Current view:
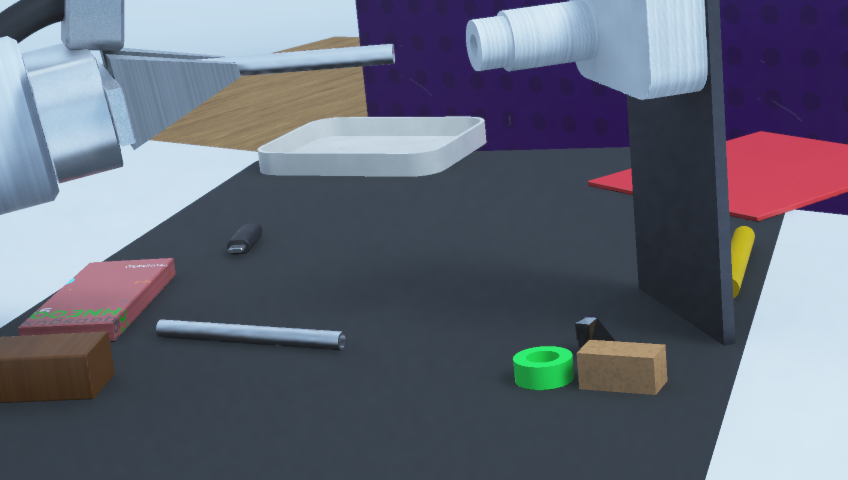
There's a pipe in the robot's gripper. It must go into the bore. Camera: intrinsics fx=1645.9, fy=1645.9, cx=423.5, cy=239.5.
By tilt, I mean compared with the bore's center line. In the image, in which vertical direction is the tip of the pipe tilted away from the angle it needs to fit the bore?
Down
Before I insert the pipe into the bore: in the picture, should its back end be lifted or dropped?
Dropped
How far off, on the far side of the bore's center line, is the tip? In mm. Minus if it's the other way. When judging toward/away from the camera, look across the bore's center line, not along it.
-3.3
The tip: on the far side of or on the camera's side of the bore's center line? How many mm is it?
3.3 mm to the camera's side
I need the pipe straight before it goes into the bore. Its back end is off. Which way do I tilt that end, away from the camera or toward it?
Toward the camera.
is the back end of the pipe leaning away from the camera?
yes
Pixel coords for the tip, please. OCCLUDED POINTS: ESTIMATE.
(393, 53)
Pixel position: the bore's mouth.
(473, 45)
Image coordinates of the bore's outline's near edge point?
(477, 45)
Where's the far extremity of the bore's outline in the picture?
(470, 46)
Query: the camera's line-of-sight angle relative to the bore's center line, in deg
73
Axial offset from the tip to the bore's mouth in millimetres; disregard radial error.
35.4 mm
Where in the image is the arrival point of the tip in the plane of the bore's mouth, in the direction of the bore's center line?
(475, 42)
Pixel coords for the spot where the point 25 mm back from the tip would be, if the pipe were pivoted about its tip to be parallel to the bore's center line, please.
(334, 62)
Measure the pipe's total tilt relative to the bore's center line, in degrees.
21
